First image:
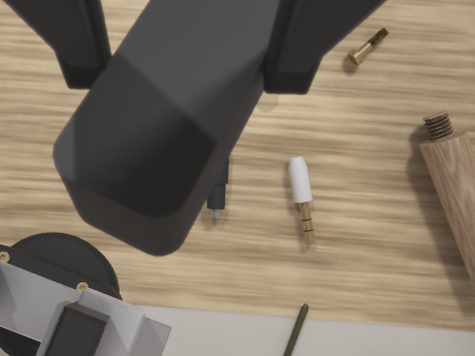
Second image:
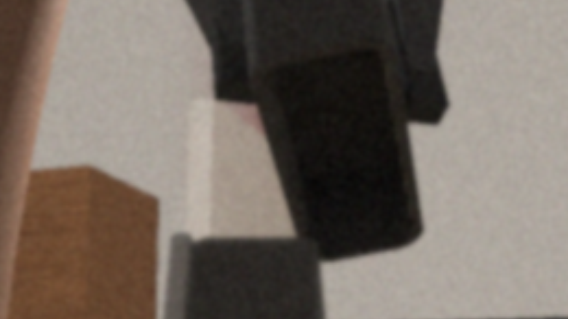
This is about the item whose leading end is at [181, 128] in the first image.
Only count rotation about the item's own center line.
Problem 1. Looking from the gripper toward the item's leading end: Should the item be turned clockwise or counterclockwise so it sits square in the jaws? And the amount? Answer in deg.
25 degrees counterclockwise
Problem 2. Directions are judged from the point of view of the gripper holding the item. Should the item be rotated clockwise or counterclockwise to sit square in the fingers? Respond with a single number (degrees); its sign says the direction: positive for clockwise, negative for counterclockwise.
-25
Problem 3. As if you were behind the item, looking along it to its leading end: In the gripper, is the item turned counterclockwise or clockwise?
clockwise
